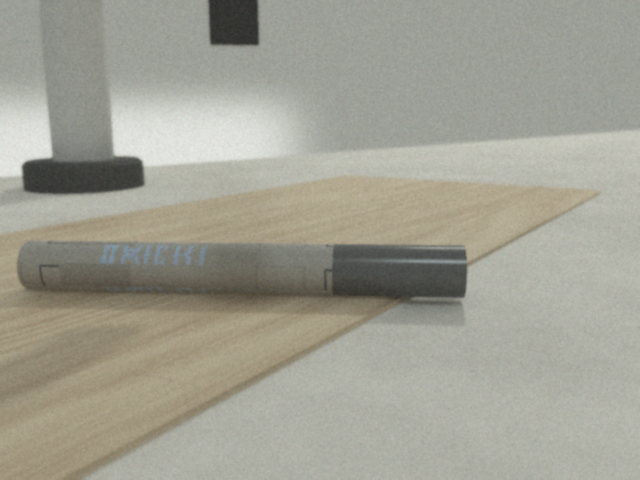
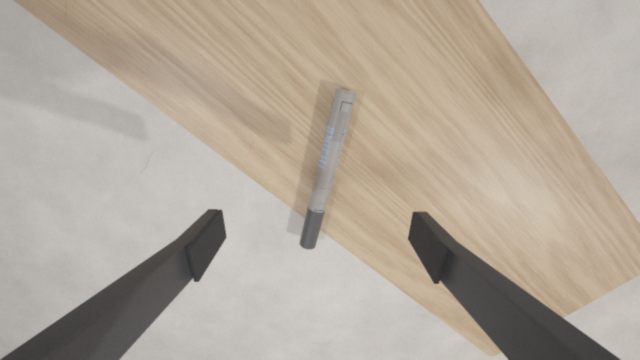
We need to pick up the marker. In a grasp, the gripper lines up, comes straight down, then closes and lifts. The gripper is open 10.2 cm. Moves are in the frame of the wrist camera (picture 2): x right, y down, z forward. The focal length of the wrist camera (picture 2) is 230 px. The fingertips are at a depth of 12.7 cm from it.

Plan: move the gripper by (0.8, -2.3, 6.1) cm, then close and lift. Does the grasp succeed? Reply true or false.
false

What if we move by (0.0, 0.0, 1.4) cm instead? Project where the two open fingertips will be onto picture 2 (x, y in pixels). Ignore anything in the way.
(234, 219) and (400, 220)

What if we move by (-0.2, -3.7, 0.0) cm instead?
(221, 155) and (406, 158)
